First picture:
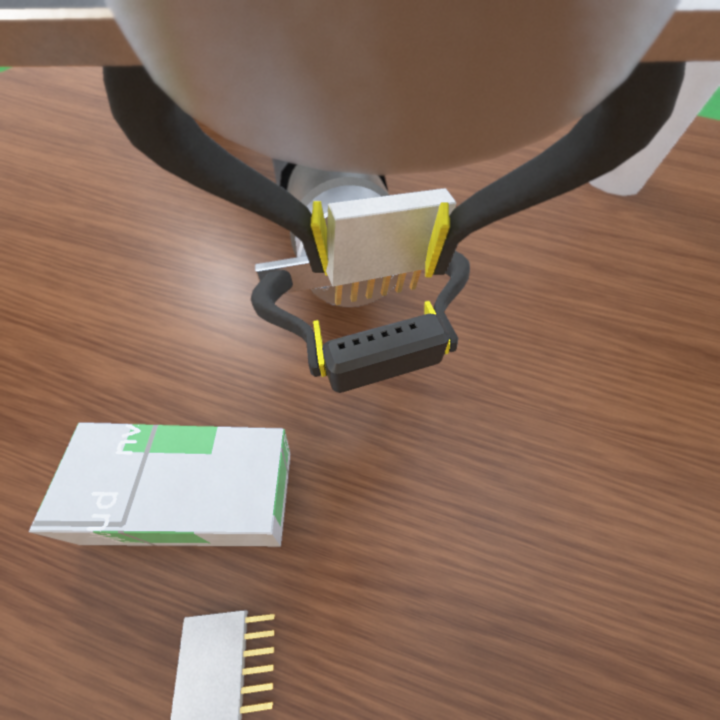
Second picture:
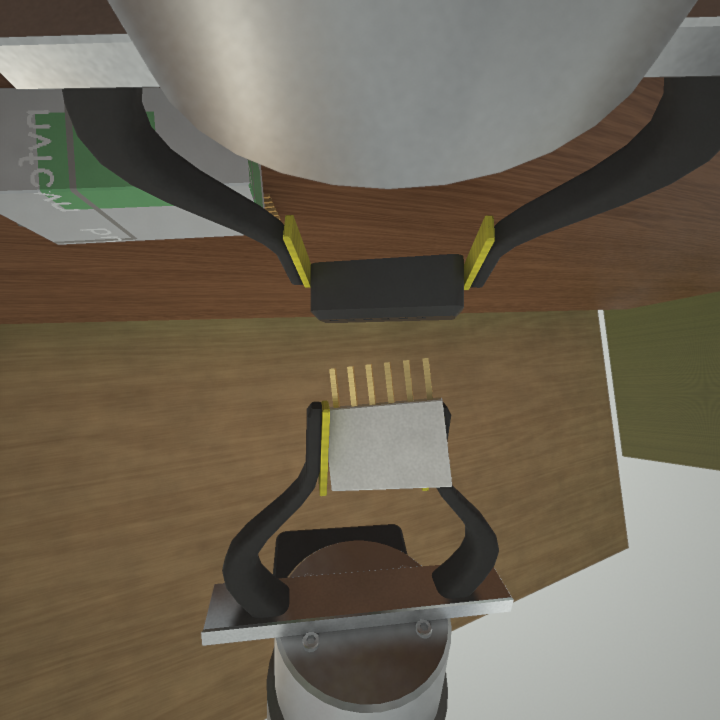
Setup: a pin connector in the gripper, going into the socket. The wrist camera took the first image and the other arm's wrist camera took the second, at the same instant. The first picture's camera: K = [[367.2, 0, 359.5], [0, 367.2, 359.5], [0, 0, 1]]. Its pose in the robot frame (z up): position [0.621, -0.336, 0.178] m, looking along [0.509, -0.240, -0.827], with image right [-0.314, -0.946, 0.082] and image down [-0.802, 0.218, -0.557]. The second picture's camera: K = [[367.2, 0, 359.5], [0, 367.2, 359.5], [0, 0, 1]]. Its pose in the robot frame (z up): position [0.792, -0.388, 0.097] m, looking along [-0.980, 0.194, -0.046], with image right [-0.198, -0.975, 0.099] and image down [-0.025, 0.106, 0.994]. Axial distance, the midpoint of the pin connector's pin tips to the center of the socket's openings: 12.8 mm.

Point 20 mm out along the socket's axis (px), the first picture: x=380, y=295
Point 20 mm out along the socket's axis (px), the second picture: x=376, y=388
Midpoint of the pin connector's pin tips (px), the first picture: x=376, y=295
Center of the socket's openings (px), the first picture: x=377, y=335
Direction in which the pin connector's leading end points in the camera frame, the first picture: [-0.10, 0.53, 0.84]
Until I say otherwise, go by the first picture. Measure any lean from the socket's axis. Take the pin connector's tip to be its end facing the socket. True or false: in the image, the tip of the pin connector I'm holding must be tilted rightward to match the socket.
True
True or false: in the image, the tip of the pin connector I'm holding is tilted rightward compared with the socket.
False
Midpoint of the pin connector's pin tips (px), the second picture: x=377, y=363
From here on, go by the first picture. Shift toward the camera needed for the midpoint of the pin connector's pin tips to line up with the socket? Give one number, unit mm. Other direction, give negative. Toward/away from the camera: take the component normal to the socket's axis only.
6
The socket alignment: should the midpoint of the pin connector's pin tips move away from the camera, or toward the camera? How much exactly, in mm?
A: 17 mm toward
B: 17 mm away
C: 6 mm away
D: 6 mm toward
D
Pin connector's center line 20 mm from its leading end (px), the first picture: x=386, y=244
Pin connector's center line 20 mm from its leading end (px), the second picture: x=386, y=437
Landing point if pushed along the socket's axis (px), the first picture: x=375, y=320
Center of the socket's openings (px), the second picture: x=376, y=319
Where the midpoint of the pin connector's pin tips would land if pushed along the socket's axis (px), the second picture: x=377, y=315
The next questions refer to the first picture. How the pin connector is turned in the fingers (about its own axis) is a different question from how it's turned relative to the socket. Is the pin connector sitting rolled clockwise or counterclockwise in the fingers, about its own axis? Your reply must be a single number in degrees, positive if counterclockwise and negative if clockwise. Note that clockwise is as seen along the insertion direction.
22.1
